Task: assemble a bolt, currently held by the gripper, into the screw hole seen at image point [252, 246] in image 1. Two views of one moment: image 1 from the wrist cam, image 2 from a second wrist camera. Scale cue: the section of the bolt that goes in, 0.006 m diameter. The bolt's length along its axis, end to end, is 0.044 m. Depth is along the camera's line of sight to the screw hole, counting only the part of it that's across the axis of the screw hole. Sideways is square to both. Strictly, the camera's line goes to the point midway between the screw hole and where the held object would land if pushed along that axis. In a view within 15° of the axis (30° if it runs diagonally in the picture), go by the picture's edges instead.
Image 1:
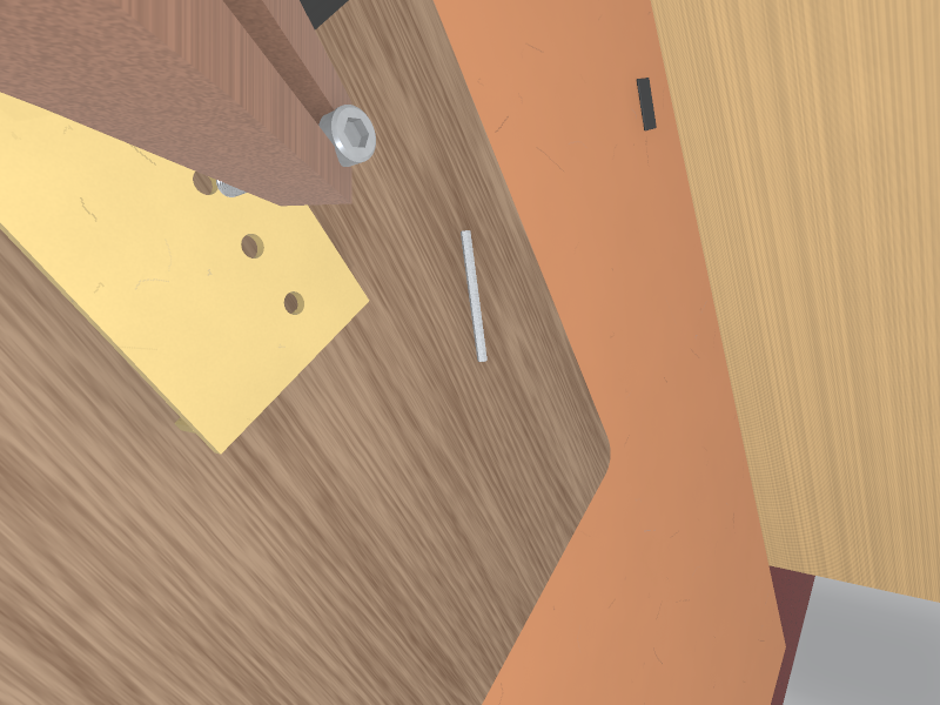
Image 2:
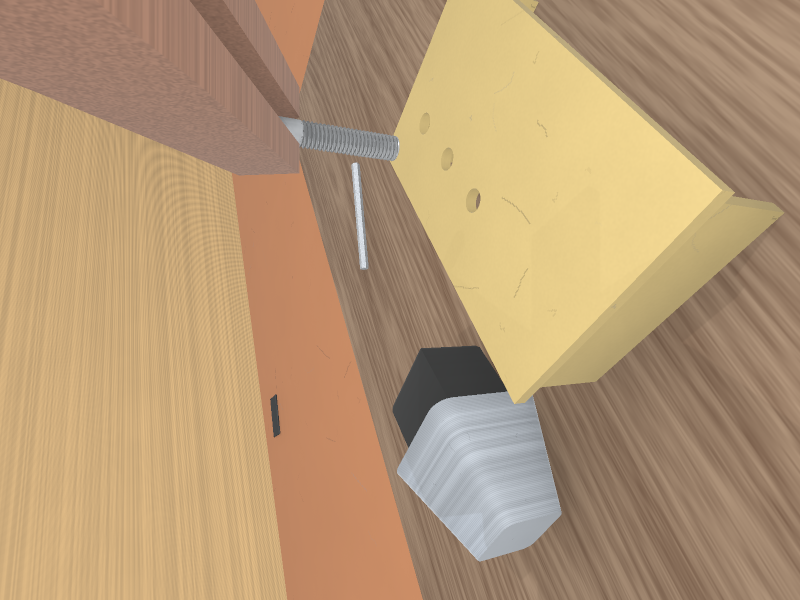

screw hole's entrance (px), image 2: (447, 159)
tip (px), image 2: (394, 148)
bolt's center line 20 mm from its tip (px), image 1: (278, 164)
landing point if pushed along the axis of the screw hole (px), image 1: (171, 206)
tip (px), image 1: (228, 183)
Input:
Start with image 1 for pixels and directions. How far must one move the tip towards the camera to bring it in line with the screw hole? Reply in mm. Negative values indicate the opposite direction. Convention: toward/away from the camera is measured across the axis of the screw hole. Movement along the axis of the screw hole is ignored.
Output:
-17.0
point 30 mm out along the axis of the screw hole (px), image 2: (356, 145)
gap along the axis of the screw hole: 29.8 mm
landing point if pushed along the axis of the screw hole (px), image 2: (492, 164)
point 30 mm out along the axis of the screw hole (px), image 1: (315, 230)
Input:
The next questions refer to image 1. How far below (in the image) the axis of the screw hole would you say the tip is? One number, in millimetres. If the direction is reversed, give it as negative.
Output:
-15.3
